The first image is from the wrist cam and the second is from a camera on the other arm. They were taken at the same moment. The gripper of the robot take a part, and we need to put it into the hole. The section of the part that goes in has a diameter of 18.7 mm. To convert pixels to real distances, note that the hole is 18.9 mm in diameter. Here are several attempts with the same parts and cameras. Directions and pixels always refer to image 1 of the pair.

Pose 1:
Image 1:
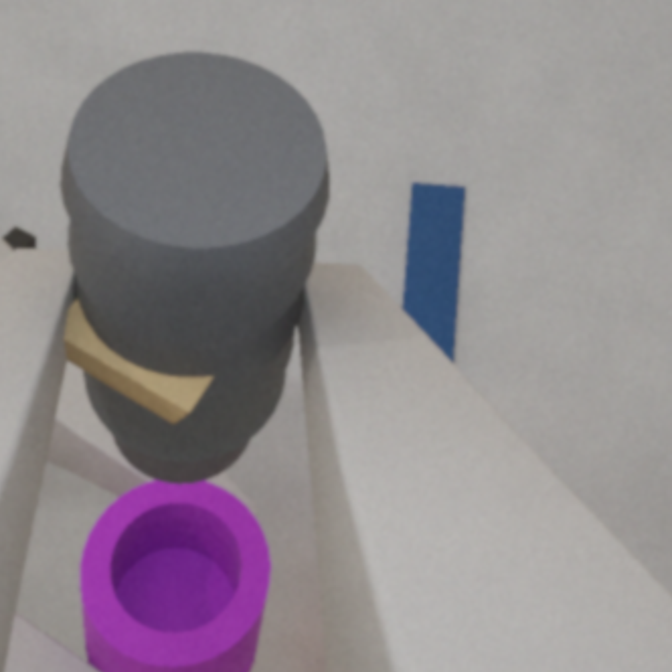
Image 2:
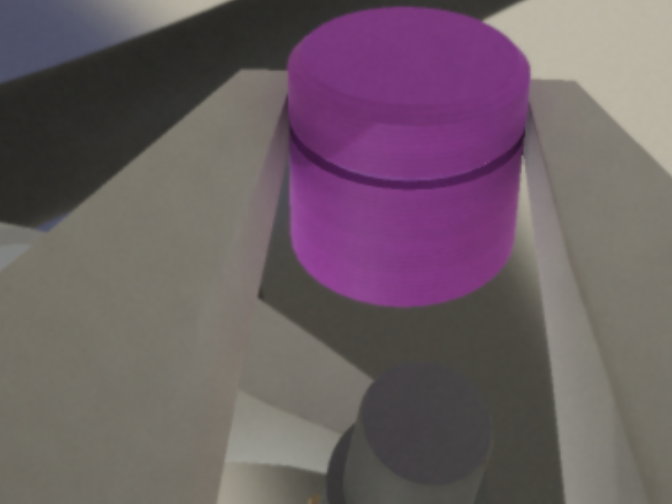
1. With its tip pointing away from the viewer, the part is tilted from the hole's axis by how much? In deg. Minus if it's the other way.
10

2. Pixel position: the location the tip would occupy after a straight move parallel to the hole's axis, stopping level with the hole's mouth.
[176, 532]

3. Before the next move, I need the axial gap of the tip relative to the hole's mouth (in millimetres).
30

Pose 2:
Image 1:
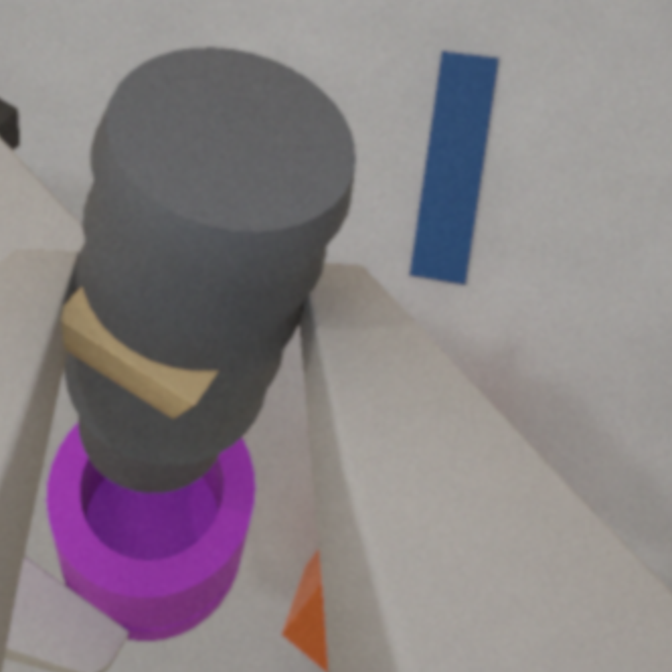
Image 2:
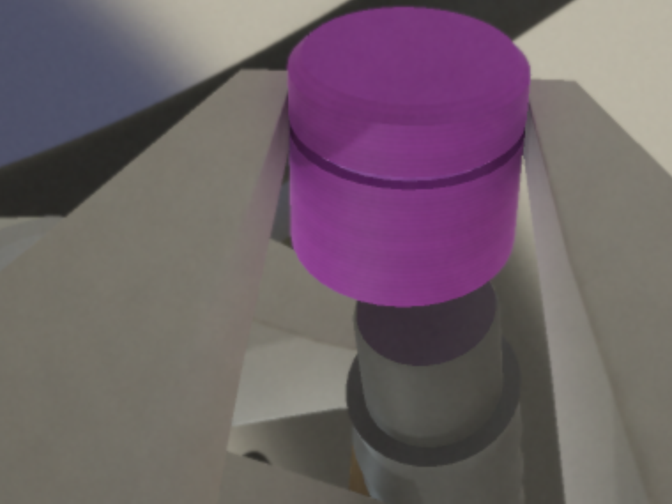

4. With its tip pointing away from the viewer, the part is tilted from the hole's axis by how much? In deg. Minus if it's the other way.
-3

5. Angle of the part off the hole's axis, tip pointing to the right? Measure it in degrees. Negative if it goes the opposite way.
-7

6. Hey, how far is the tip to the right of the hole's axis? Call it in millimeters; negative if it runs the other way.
0

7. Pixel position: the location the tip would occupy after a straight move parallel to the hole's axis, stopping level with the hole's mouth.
[152, 456]

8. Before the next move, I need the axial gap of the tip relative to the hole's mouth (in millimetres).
11
